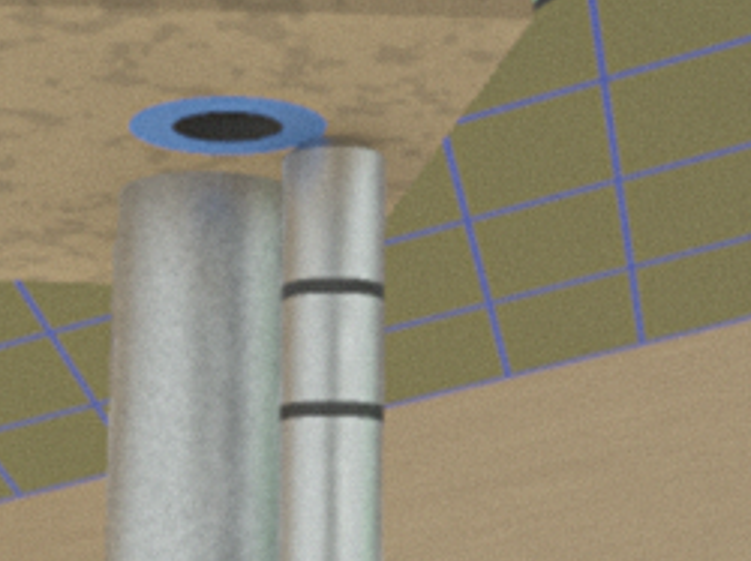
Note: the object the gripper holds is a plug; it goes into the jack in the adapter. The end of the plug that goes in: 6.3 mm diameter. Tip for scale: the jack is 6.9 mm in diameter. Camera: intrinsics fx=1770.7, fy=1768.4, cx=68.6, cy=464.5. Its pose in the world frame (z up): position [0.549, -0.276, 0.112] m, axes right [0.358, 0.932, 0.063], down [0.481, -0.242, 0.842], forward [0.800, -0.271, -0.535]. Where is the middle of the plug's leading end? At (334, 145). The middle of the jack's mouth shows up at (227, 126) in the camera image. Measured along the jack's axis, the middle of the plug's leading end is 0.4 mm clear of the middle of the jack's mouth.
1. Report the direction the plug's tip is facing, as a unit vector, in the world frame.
[-0.39, 0.24, -0.89]

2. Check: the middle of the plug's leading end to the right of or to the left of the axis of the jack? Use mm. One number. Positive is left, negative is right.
-7

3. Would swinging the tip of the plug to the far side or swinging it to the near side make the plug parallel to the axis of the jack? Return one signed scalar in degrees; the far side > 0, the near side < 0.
0

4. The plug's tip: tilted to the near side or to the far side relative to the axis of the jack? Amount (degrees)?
0°

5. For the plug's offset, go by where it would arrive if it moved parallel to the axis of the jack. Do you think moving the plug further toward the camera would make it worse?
No

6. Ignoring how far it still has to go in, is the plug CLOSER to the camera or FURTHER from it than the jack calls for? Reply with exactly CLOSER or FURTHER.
FURTHER

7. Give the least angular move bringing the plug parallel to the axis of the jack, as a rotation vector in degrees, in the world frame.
[0, 0, 0]

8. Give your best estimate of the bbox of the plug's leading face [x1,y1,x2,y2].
[298, 135, 370, 155]

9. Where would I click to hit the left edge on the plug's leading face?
(298, 146)

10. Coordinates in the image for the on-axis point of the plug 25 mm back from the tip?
(330, 544)

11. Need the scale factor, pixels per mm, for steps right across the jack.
16.4

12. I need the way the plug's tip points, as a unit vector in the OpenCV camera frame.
[0.02, -0.99, 0.10]

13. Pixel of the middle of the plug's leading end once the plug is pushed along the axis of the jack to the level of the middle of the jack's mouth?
(334, 140)
